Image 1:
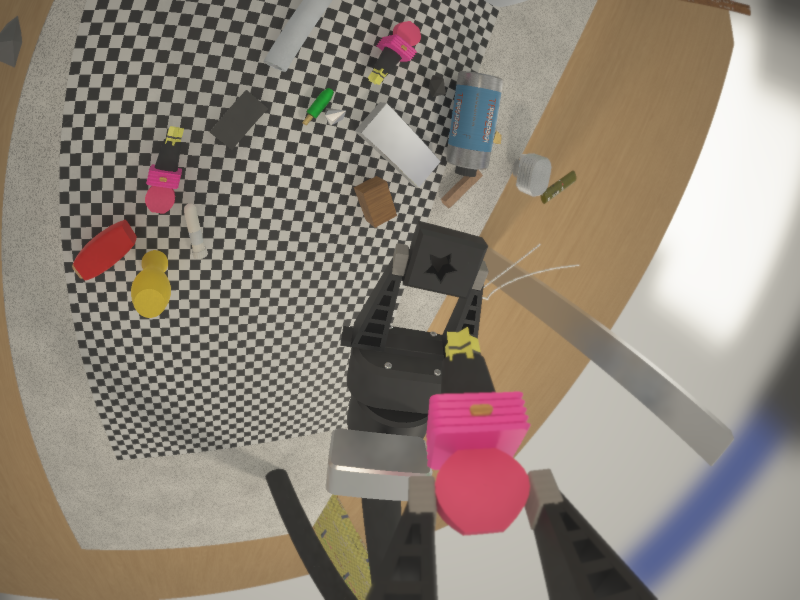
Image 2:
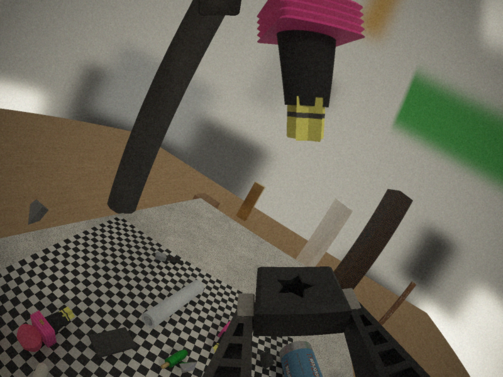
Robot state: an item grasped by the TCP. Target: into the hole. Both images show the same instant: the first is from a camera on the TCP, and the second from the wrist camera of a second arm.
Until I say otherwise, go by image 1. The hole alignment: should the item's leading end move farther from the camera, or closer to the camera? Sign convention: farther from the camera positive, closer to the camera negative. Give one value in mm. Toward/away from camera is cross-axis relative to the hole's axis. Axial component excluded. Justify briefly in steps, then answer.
Image 1: tip at (460,338), hole at (440,267)
Image 2: tip at (305,138), hole at (294,285)
Let g be the gap along the axis, d the offset away from image 1's camera, and s the offset to the right in image 1
s ≈ -1.2 mm
In image 1 it looks 29.7 mm out along the axis: 0.45 g + 0.9 d + 0.01 s = 29.7
In image 2 it looks 49.5 mm out along the axis: 0.81 g - 0.42 d + 0.4 s = 49.5
Solving: g = 62.6 mm, d = 1.7 mm
=> -1.7
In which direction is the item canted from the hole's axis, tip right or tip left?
right
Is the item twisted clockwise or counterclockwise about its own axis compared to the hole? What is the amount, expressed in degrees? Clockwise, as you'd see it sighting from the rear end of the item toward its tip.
counterclockwise, 16°
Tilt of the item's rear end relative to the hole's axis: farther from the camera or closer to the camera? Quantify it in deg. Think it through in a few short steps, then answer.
If it were straight, the item would be seen about 38° from end-on
It's seen about 47° from end-on
Its rear end leans 47 - 38 = 9° farther from the camera, so its tip points closer to the camera
=> farther, 9°
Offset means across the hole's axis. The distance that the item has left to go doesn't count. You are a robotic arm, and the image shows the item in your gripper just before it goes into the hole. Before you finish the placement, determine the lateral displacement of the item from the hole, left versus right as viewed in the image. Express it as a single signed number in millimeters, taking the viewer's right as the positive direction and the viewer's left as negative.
-1.2 mm
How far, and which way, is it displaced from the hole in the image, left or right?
1.2 mm left
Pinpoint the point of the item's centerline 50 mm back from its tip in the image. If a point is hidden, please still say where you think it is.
(476,451)
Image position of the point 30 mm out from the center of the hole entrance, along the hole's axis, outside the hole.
(449,294)
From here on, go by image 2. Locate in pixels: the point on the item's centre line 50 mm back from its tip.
(306,7)
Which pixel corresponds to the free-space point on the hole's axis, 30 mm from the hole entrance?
(300,223)
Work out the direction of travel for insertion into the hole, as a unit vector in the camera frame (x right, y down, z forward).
[-0.01, 0.97, 0.23]
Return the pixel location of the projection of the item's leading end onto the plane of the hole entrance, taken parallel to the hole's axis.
(295,288)
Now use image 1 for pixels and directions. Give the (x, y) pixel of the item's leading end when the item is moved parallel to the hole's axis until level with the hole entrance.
(439,271)
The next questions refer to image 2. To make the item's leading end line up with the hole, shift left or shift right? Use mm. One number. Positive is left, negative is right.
+0.6
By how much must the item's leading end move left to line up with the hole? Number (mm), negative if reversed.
+0.6
